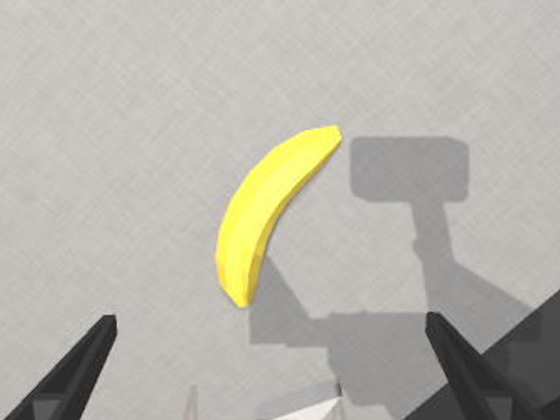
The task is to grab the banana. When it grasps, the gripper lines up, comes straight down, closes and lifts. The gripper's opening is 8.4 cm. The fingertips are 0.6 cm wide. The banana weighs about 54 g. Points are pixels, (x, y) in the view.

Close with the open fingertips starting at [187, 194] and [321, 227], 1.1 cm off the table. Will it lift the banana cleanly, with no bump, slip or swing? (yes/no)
yes
